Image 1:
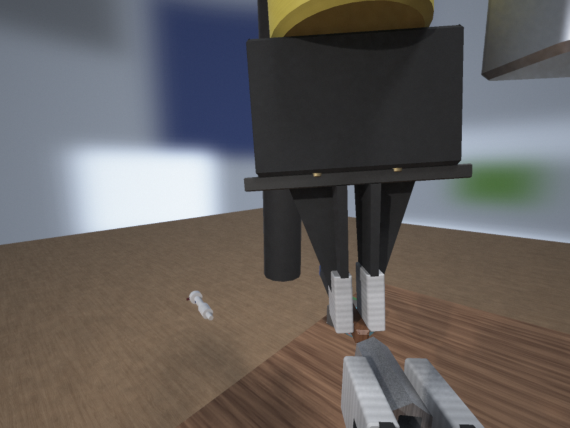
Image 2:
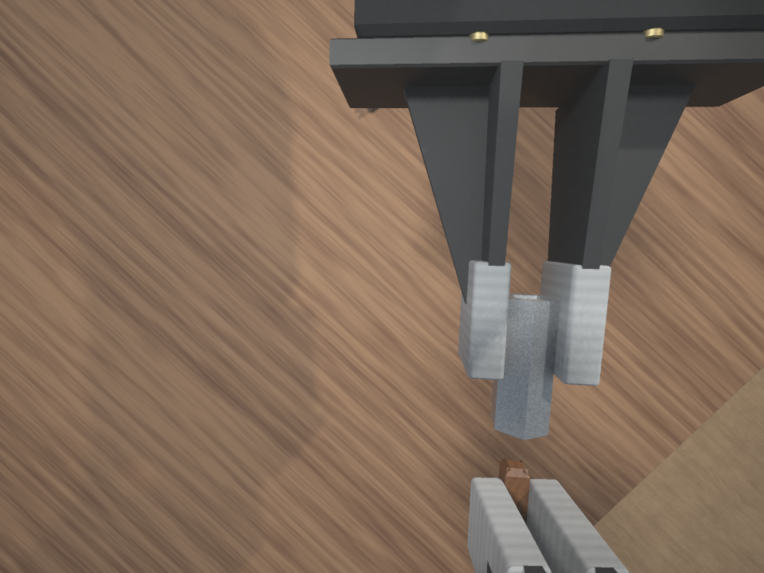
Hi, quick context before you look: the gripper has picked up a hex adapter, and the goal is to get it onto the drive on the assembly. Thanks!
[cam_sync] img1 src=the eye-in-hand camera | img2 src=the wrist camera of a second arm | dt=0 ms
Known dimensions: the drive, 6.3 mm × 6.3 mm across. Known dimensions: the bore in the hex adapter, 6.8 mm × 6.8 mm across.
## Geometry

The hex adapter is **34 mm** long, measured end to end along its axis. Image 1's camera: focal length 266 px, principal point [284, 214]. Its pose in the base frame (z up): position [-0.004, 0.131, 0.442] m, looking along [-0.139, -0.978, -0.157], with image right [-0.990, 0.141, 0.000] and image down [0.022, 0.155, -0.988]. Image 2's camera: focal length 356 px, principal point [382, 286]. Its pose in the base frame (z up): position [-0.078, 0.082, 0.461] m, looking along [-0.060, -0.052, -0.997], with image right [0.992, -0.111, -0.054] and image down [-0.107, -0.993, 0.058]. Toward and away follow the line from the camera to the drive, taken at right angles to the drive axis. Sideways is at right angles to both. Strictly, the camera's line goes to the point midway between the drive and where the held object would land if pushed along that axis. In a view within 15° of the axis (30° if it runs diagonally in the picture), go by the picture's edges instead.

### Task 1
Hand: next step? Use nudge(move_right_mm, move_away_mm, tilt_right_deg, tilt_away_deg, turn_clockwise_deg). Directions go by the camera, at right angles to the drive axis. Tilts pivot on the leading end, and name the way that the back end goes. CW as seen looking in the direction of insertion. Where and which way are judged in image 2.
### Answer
nudge(0.0, -0.2, 0, 0, -5)
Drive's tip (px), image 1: [363, 338]
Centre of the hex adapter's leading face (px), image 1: [370, 353]
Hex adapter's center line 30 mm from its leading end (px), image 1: [402, 415]
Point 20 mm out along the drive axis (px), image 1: [378, 368]
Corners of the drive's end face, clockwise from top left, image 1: [357, 332], [369, 333], [368, 343], [357, 343]
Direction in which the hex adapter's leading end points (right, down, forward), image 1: [0.00, -0.10, 1.00]
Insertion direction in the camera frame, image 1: [0.00, -0.10, 1.00]
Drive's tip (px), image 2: [514, 464]
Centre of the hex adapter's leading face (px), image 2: [517, 425]
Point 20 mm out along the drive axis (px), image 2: [520, 391]
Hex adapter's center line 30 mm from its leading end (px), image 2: [526, 312]
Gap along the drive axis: 0.011 m
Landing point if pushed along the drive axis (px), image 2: [514, 463]
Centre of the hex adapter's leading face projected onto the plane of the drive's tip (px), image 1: [363, 338]
